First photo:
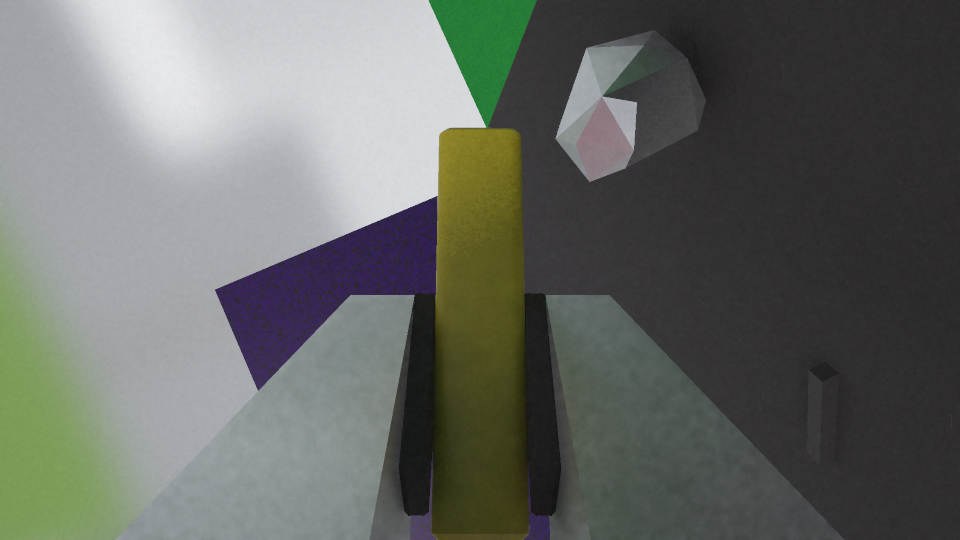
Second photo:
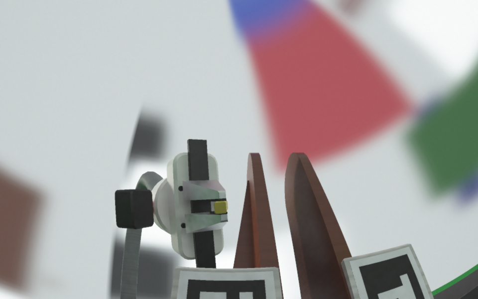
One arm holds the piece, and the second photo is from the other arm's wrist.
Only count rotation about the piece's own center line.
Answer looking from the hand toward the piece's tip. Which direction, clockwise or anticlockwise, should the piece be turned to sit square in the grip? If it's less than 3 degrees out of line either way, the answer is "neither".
neither
